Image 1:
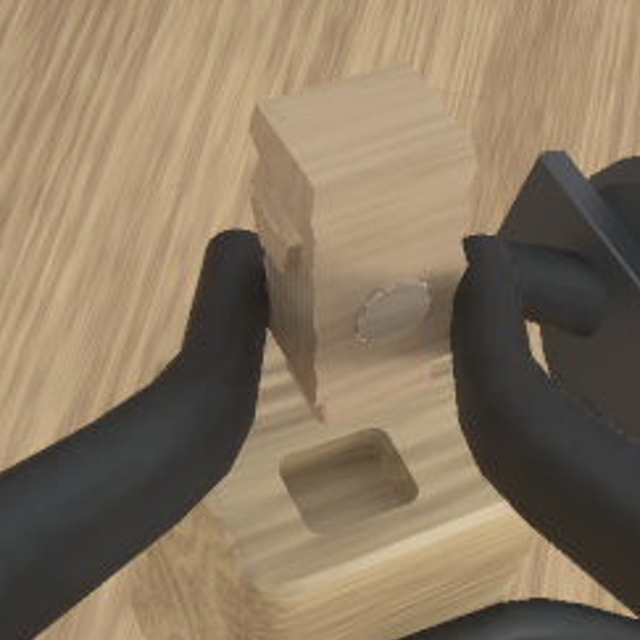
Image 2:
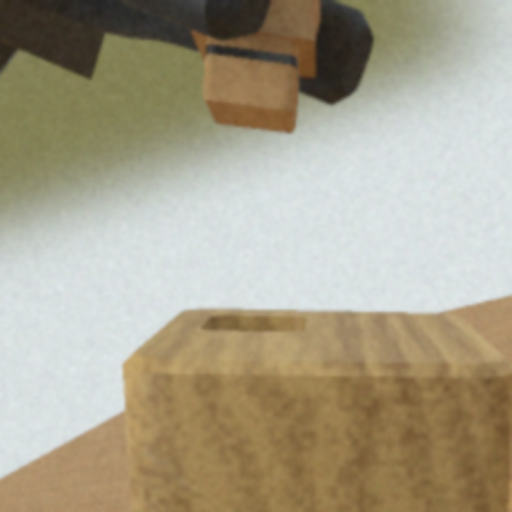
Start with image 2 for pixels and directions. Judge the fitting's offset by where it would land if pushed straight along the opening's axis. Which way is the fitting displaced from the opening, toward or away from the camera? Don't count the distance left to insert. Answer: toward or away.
away
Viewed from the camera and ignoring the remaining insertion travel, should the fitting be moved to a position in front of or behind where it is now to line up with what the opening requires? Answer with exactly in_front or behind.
in_front
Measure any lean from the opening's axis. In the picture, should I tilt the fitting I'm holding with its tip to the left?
No
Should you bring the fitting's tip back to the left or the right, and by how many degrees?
The right, 5.5°
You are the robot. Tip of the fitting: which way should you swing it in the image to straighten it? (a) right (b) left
a
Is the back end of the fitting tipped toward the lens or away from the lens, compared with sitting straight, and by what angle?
Away from the lens, 7.6°
